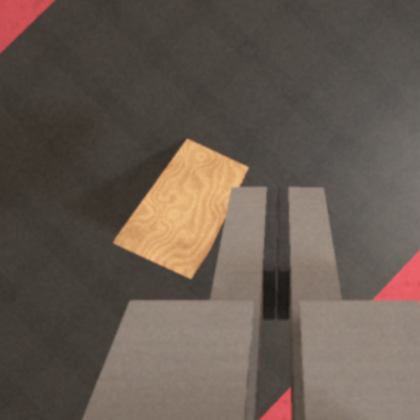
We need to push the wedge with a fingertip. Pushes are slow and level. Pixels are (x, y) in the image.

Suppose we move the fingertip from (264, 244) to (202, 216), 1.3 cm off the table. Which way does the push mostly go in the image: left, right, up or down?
left

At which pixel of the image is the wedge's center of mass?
(186, 211)

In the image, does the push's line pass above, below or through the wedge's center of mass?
Through it

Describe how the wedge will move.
It slides along with almost no turn.
